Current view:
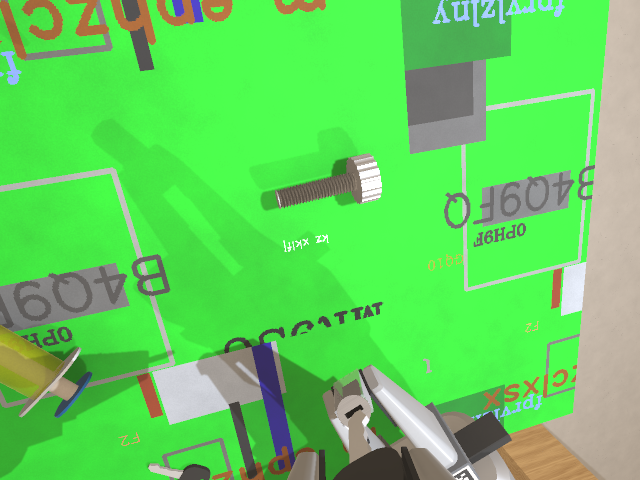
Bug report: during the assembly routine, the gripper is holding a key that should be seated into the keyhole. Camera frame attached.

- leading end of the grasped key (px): (358, 413)
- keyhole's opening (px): (354, 411)
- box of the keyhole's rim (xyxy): [344, 404, 363, 419]
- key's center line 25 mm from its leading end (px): (363, 464)
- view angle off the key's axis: 28°
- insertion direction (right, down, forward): [0.02, -0.05, 1.00]
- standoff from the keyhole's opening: 26.2 mm
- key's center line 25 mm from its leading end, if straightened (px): (366, 461)
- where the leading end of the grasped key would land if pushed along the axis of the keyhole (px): (353, 379)

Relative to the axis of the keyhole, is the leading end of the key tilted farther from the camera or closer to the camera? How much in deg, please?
closer, 1°

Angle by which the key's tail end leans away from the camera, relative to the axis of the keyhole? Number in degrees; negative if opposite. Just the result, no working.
1

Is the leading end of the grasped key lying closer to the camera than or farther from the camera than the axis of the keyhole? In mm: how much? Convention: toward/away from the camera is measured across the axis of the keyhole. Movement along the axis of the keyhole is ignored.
closer, 12.1 mm
